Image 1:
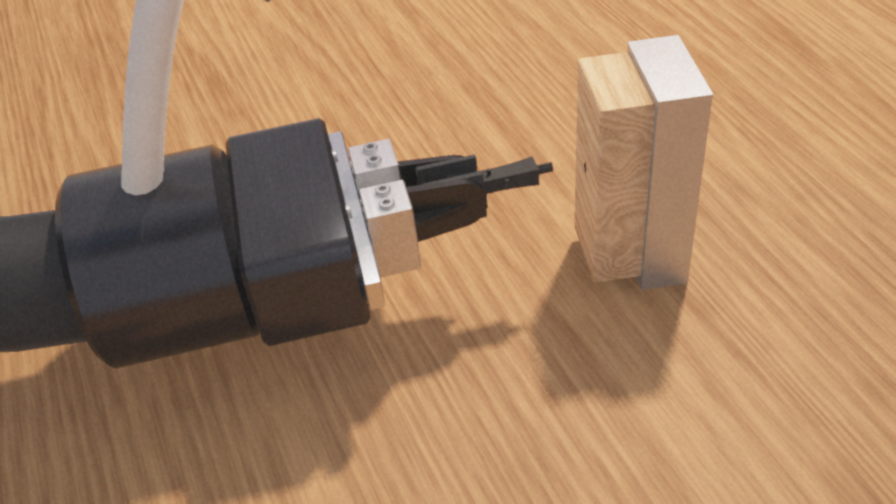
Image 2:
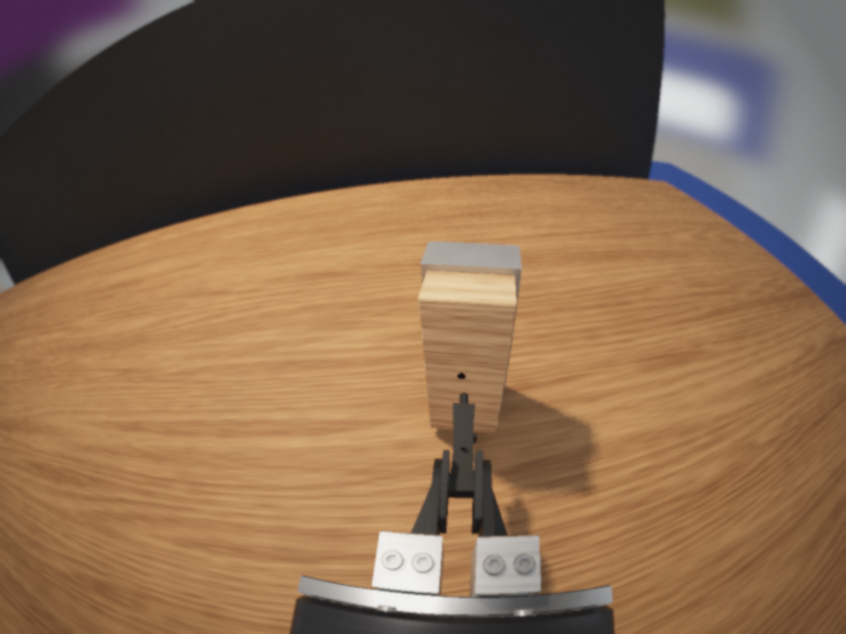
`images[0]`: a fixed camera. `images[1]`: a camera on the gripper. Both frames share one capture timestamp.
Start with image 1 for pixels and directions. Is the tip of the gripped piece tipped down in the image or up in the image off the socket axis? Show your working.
Tip at [552, 167]
20 mm back along its center line: [502, 178]
If it were straight, that would be at [501, 174]
The difference has a component of 4.0 px down in the image
At about 2.6 px/mm, that's 4.0 / 2.6 = 1.5 mm
Its tail end leans asin(1.5 / 20) = 4° that way, so its tip points up in the image
Answer: up
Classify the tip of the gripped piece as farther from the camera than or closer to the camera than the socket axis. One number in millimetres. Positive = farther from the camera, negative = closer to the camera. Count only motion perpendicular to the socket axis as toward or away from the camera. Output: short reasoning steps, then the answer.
Image 1: tip at [552, 167], socket at [585, 167]
Image 2: tip at [464, 395], socket at [461, 376]
Let g be the gap along the axis, d the offset away from image 1's camera, and s the offset downward in image 1
s ≈ -2.1 mm
In image 1 it looks 12.5 mm out along the axis: 0.98 g + 0.2 d = 12.5
In image 2 it looks 2.0 mm across the axis (right is positive): -0.72 d + 0.69 s = 2.0
Solving: g = 13.7 mm, d = -4.8 mm
Answer: -4.8
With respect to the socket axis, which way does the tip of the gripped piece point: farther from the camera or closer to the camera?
farther
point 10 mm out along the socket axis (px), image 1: [560, 171]
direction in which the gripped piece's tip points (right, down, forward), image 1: [0.97, -0.22, 0.10]
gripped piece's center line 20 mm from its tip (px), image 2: [462, 440]
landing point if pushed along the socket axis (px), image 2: [467, 369]
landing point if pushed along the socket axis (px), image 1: [587, 162]
